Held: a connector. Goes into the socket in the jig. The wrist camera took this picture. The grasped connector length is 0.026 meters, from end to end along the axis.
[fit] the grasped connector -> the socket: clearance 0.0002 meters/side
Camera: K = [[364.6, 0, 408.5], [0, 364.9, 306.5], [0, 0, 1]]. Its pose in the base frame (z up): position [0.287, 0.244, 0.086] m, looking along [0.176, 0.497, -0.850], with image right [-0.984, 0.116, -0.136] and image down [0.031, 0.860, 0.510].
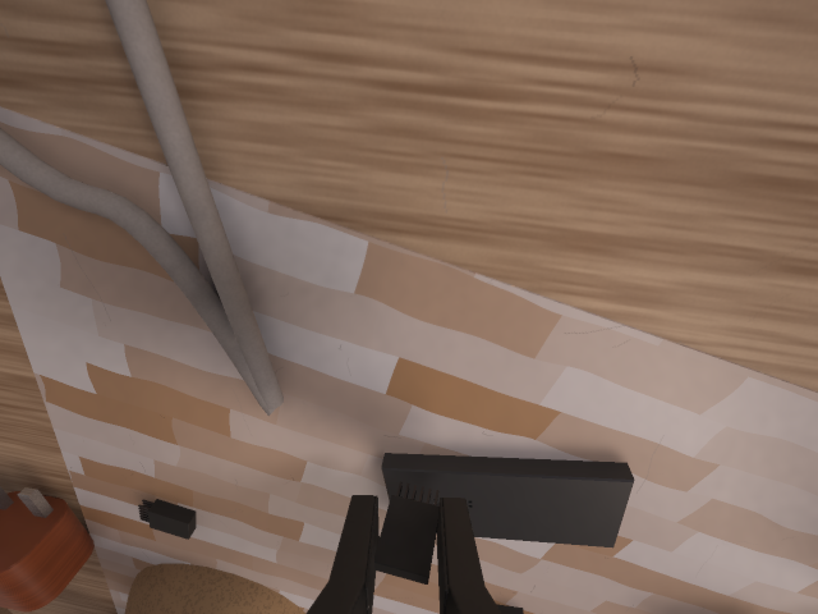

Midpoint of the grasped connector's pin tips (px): (419, 488)
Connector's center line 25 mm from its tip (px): (400, 571)
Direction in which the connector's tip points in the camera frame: [0.23, -0.56, 0.79]
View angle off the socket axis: 59°
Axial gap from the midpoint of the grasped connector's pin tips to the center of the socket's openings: 3.8 mm
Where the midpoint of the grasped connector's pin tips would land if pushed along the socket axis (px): (420, 478)
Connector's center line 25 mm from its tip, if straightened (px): (409, 570)
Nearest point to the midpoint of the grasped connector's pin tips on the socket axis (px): (452, 513)

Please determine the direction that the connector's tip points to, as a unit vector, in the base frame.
[-0.11, -0.06, -0.99]

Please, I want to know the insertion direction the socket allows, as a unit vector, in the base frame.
[0.00, 0.00, -1.00]

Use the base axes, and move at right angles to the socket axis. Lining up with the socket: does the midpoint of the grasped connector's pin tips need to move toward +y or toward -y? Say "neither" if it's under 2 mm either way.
+y

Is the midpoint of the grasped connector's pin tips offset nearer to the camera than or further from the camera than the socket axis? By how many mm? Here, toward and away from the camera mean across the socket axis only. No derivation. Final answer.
Nearer, 12.2 mm

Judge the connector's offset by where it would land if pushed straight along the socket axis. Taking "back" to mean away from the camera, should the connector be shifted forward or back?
back

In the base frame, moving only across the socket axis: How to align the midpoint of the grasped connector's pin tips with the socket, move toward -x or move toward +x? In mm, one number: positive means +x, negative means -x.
-10.5

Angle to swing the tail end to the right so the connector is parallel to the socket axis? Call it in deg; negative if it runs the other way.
+6
